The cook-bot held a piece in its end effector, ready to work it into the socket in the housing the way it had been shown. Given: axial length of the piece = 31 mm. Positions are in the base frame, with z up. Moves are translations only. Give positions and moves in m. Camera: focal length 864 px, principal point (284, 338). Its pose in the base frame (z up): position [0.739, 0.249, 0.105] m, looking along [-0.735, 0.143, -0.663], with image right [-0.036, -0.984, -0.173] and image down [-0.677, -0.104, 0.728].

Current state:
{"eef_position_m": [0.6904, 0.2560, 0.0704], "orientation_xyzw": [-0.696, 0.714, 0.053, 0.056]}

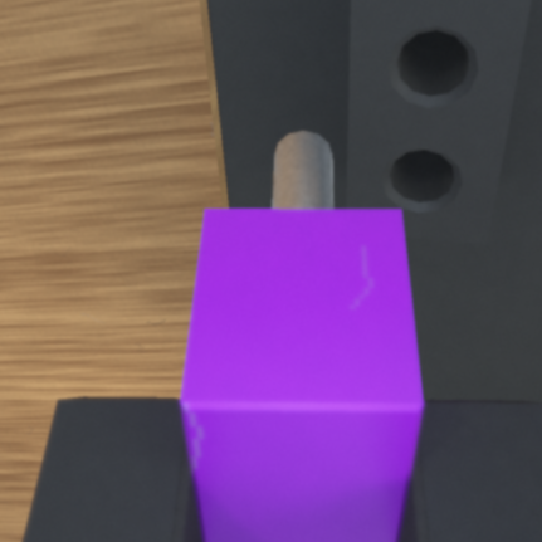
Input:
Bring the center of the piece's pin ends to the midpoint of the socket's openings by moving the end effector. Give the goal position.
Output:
[0.6935, 0.2460, 0.0609]
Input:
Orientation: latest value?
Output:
[-0.696, 0.714, 0.053, 0.056]
